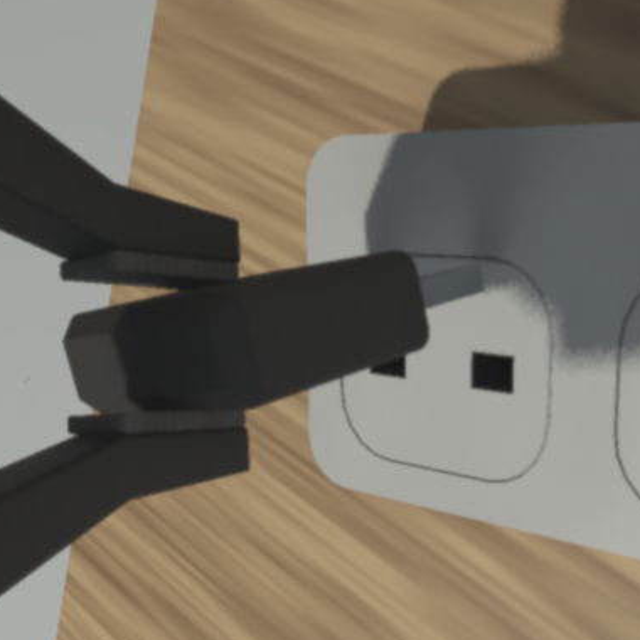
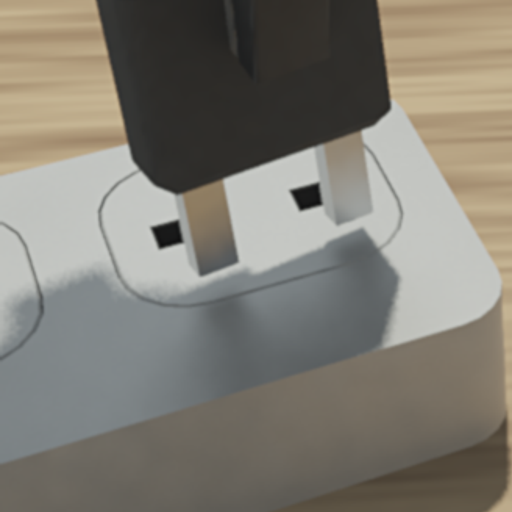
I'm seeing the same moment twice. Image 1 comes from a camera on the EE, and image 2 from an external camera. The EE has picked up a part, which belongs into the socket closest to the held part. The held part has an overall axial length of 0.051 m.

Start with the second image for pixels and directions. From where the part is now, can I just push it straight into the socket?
No. Tilt the part's back end 8° toward the viewer, pivoting on its leading end. Roll it 9° clockwise, as seen from its back end. Shift the part 4.2 mm to the left and 12.1 mm away from the viewer. Then slide it straight in.
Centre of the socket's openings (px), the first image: [437, 365]
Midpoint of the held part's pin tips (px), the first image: [414, 287]
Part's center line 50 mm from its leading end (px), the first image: [143, 362]
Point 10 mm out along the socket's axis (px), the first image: [396, 371]
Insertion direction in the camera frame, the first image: [0.60, -0.14, 0.79]
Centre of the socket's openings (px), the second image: [251, 212]
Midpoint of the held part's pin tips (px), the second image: [283, 240]
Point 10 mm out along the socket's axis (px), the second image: [243, 162]
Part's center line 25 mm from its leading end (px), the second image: [257, 95]
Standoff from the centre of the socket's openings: 3.7 mm
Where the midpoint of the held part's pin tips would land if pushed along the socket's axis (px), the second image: [286, 259]
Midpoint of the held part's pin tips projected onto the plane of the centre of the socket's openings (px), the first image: [429, 286]
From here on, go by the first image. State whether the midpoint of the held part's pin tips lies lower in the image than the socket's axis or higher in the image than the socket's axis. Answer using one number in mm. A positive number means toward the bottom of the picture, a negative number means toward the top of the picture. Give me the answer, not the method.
-12.8
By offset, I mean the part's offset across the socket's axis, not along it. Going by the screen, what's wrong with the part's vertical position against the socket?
It's high
